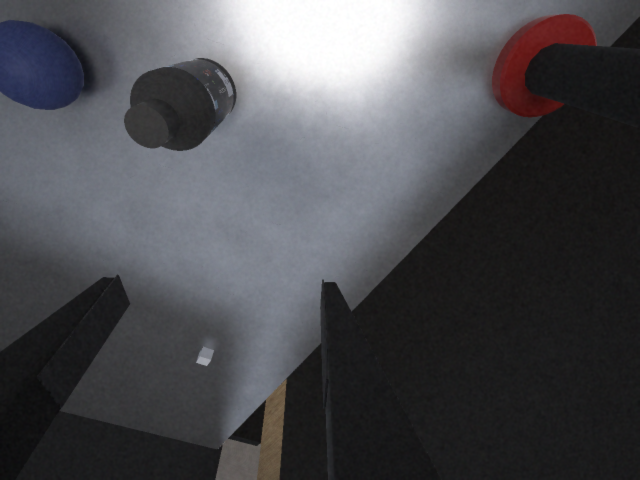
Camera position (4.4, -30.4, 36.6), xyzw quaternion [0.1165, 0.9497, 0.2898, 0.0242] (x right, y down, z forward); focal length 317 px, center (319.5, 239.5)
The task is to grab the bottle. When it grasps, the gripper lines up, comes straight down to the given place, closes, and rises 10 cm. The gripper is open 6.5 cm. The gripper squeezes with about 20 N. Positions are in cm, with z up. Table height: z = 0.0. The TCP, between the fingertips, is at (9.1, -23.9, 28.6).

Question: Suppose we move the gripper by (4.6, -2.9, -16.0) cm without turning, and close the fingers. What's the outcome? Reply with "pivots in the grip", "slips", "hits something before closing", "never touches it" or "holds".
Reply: hits something before closing

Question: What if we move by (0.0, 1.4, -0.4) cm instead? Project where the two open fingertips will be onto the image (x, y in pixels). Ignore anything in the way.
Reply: (152, 311) and (329, 314)

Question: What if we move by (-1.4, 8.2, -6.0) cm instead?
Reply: (267, 313) and (370, 314)

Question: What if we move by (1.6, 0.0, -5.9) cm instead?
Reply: (154, 213) and (287, 217)

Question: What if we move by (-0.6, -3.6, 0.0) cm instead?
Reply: (69, 188) and (312, 196)

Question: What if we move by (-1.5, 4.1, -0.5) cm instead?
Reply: (220, 345) and (377, 347)

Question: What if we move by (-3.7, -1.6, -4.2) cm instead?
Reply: (236, 171) and (396, 177)

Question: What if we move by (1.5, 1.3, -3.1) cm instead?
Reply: (146, 270) and (294, 273)

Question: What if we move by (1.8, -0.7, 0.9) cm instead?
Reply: (42, 304) and (259, 308)
